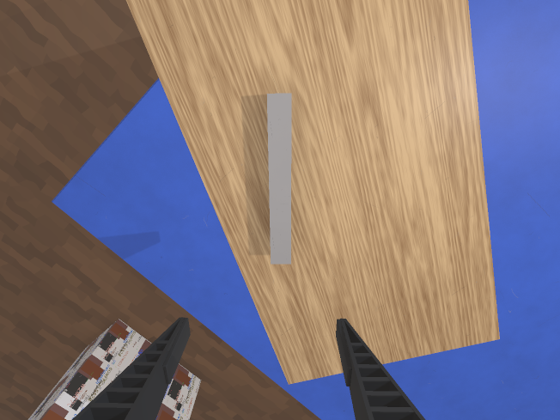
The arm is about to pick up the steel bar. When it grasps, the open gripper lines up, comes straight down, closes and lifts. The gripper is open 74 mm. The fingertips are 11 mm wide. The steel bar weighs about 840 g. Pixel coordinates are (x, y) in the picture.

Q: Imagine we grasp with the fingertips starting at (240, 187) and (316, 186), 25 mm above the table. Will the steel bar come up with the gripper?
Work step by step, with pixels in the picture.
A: Way in: clear.
The fingers overlap it by 5 mm from their tips.
Width at the pads: 20 mm
Once gripped, the pads press on it head-on.
Weight: about 840 g
Center of mass: (280, 182), 1 mm horizontally from the middle of where it's gripped
The pads can hold that.
Answer: Yes
